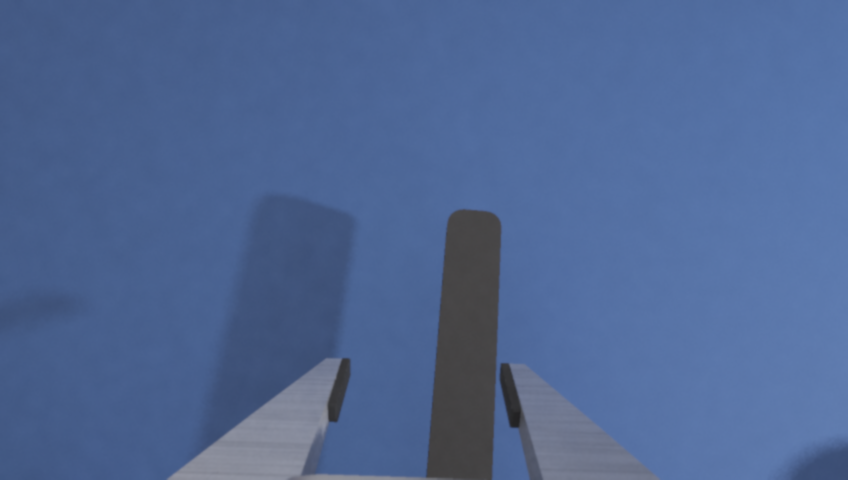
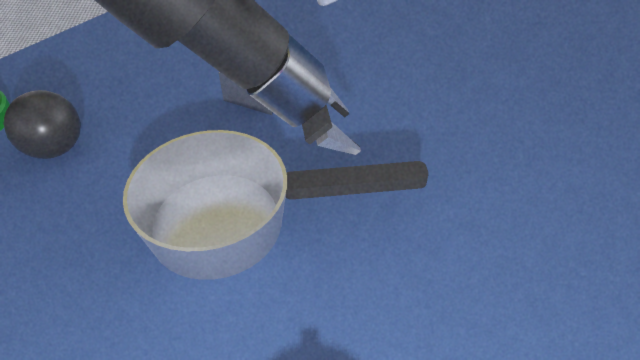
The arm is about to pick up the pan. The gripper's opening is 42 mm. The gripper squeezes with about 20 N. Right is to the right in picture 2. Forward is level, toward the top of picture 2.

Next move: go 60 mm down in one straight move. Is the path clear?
No.
